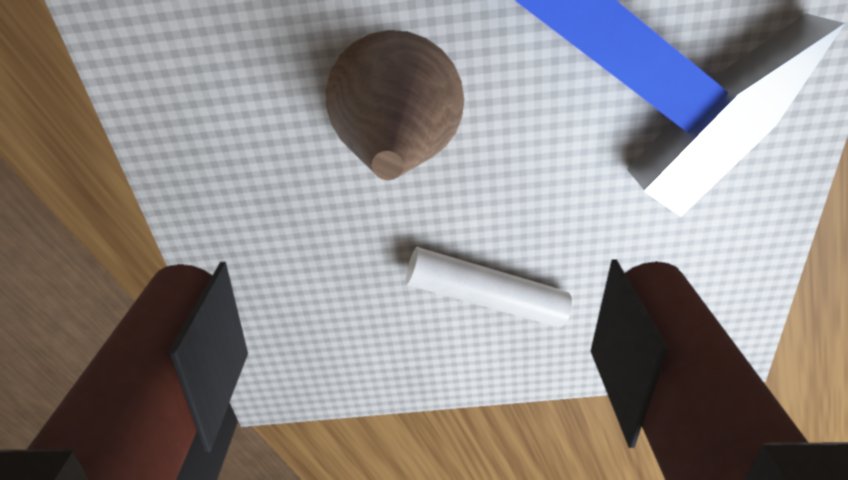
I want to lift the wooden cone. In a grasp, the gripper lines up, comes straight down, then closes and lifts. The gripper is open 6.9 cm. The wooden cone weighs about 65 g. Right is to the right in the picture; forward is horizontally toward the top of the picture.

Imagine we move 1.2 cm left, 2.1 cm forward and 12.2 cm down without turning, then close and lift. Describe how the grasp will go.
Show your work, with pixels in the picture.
Open fingertips: [293, 53] and [479, 53]
Their height above the table: 5.2 cm
Way in: clear.
Between the pads: nothing. They close 0.9 cm to the side of it.
Answer: The fingers miss it, and close on air.

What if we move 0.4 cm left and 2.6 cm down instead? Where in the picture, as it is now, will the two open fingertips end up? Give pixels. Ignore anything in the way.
[253, 237] and [548, 236]
